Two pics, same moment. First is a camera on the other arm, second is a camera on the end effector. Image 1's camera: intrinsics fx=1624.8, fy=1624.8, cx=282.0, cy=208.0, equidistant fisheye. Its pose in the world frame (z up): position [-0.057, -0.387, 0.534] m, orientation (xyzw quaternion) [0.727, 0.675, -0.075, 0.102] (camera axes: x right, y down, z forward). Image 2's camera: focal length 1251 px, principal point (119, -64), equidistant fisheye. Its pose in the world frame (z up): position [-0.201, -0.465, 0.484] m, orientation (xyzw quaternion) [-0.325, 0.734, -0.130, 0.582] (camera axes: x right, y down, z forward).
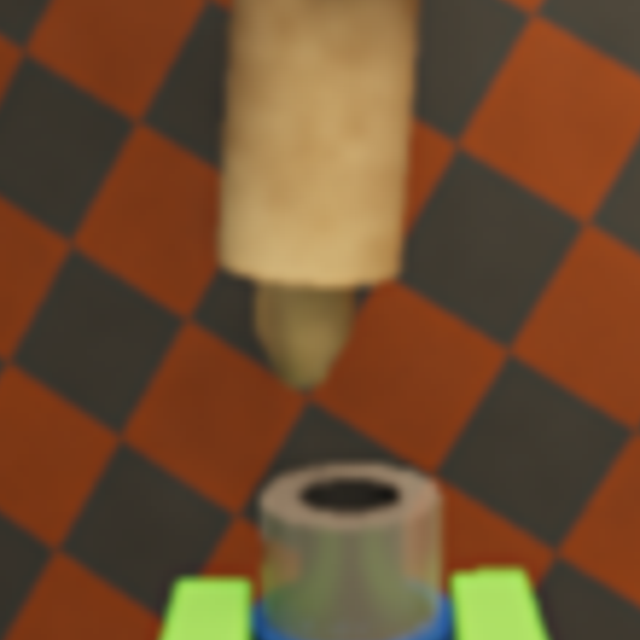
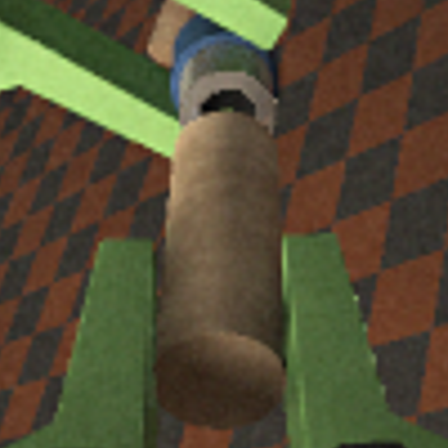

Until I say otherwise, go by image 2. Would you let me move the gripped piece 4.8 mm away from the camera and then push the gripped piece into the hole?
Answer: Not yet. Swing the gripped piece's back end 2° right and 5° toward the camera, pivoting on its tip. Then make that move, and slide it straight in.
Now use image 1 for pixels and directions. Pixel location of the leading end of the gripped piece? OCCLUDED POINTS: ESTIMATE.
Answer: (300, 381)
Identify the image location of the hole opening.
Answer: (350, 495)
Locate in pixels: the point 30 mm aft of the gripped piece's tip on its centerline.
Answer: (323, 23)
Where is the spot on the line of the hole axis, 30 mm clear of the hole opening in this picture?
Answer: (343, 155)
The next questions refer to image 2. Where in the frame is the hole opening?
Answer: (227, 114)
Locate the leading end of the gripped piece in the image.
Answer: (226, 119)
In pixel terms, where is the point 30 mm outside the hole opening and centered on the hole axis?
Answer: (232, 210)
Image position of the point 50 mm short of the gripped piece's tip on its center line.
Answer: (220, 339)
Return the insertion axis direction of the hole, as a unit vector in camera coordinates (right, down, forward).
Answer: [0.06, -0.31, 0.95]
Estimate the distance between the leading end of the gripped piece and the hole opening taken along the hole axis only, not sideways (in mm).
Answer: 11.3 mm
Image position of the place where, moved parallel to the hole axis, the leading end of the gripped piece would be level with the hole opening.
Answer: (225, 87)
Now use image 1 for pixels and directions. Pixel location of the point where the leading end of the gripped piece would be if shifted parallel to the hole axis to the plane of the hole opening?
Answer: (303, 507)
